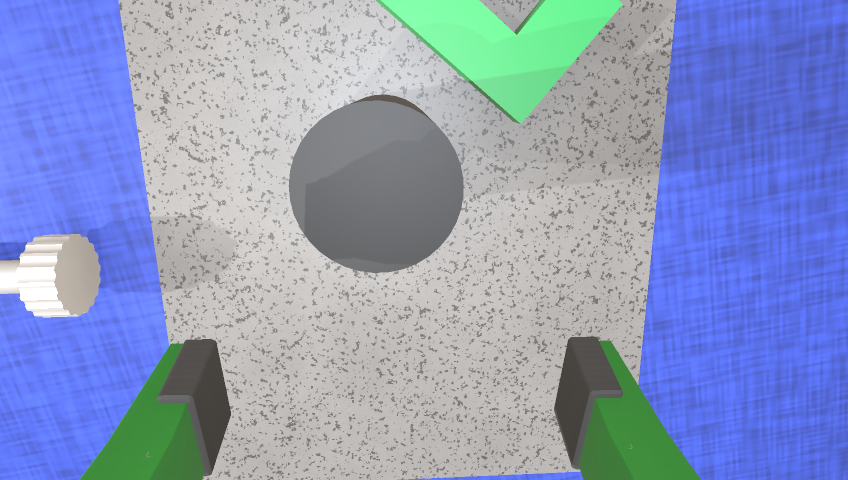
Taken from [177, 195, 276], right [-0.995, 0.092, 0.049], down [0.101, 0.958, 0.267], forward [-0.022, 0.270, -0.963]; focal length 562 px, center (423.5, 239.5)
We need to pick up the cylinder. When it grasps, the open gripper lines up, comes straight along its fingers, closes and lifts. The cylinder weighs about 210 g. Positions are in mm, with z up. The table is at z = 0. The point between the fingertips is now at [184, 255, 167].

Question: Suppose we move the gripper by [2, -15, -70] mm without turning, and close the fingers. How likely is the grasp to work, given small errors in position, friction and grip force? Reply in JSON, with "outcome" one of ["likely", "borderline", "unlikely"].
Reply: {"outcome": "likely"}
